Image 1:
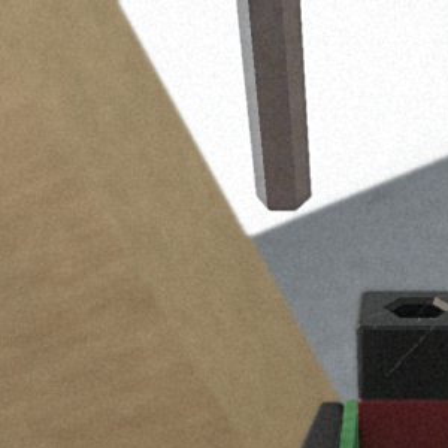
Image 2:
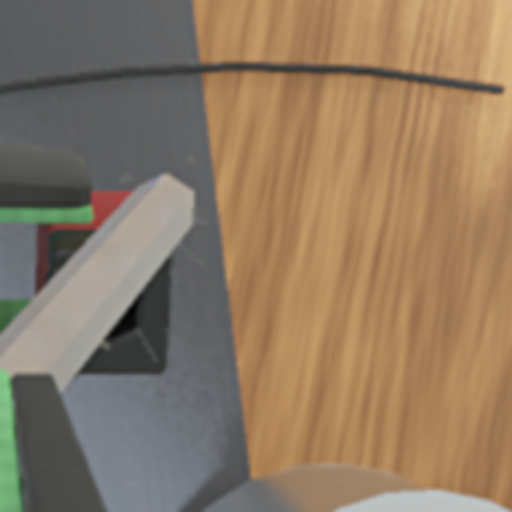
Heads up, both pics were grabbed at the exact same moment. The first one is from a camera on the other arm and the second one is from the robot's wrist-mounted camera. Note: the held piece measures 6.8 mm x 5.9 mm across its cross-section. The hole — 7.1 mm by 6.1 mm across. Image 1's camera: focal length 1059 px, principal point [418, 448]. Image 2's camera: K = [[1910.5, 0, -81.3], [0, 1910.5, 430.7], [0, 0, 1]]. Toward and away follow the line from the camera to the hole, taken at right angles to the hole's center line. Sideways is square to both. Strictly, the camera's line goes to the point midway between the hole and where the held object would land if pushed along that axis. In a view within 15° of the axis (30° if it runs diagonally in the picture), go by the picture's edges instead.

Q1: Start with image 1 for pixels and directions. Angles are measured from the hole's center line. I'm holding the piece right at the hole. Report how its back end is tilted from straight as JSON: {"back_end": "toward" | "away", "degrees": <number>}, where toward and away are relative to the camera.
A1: {"back_end": "toward", "degrees": 20}

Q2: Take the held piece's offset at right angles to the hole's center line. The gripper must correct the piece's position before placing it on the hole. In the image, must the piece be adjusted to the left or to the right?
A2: To the right

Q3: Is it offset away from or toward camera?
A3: Away

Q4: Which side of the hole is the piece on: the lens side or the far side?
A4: the far side

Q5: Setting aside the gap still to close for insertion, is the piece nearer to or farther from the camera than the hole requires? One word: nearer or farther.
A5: farther
